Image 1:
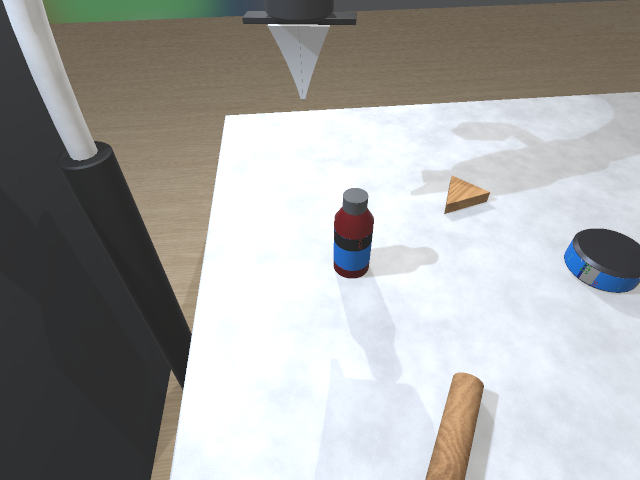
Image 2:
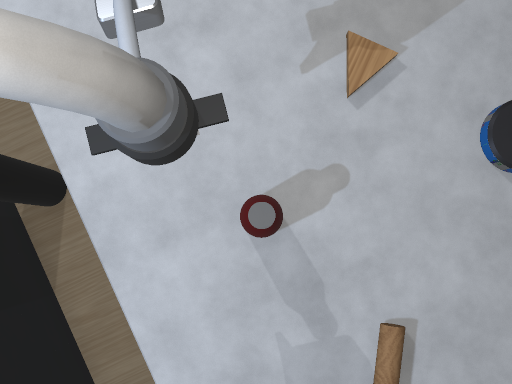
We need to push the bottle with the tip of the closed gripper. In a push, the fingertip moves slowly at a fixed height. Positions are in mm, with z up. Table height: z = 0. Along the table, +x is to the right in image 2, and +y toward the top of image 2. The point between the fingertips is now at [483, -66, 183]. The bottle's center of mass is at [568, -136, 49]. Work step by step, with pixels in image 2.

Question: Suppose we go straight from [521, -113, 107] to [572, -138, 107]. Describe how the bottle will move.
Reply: Center of mass: [261, 216]
Path: [216, 193] to [265, 217]
The push is 107 mm up, and the edge of the base is 23 mm past the center of mass.
Tipping takes table friction over about 0.2, and most tables have more.
Answer: It starts to tip over.
